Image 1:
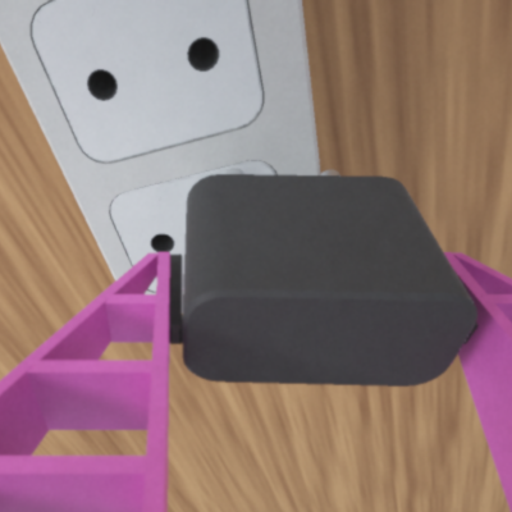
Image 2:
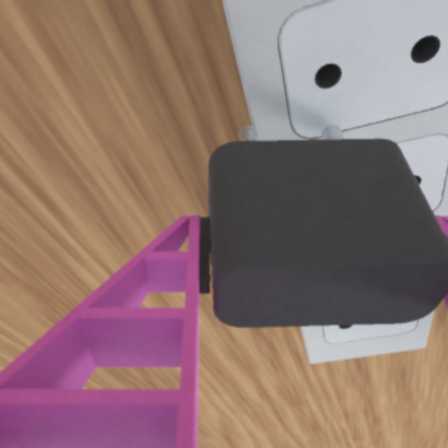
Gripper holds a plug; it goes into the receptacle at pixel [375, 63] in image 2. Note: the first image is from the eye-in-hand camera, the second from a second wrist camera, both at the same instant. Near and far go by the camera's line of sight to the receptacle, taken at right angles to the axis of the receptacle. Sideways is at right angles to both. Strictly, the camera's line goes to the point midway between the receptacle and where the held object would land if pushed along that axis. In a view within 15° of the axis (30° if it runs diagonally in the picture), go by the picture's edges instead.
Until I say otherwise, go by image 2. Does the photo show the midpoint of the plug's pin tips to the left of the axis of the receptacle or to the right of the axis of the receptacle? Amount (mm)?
Left, 21.0 mm

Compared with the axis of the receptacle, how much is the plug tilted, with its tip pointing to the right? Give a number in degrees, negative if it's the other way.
-0.6

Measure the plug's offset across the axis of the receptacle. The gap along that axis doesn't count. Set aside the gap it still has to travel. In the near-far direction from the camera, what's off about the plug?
It's too far from the camera.

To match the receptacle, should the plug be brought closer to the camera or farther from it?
Closer

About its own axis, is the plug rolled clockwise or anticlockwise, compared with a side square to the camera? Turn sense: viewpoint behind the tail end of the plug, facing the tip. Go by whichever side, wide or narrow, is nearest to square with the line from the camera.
Clockwise

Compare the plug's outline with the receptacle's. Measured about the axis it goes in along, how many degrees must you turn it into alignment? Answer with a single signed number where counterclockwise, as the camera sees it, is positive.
+16.3 degrees

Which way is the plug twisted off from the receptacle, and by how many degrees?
Clockwise, 16.3°
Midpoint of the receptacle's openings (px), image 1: (202, 234)
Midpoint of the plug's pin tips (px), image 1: (281, 177)
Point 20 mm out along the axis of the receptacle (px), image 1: (203, 292)
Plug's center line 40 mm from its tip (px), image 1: (315, 315)
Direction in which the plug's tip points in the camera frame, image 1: [0.03, -0.68, 0.73]
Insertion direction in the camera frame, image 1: [0.02, -0.68, 0.74]
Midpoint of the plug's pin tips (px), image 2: (289, 131)
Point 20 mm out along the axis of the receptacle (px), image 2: (406, 120)
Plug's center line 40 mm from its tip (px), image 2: (325, 270)
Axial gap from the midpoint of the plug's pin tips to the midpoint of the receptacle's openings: 1.4 mm
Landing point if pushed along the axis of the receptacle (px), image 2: (288, 128)
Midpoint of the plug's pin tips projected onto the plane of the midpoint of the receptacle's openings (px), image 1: (280, 174)

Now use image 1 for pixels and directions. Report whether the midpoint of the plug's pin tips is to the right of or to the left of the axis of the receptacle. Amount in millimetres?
Right, 18.1 mm

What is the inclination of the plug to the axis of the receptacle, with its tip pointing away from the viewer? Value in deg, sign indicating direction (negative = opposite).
-0.5

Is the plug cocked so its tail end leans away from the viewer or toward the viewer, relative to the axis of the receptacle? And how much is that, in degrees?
Away, 0.5°
